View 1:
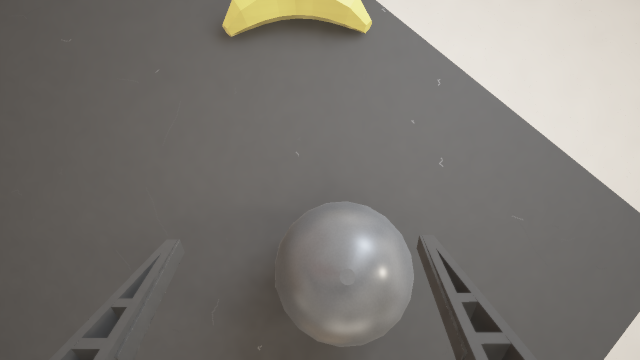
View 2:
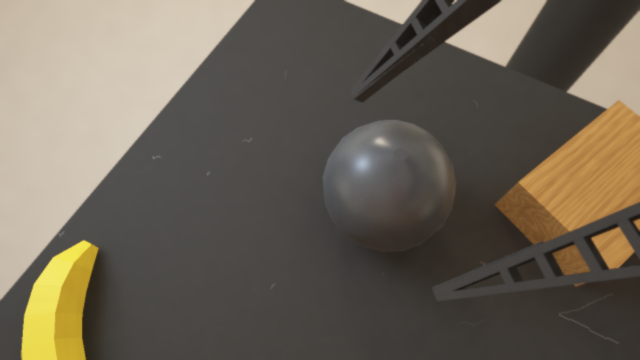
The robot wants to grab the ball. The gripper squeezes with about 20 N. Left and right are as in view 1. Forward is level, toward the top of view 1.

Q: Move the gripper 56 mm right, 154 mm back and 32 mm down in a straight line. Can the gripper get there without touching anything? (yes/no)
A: yes
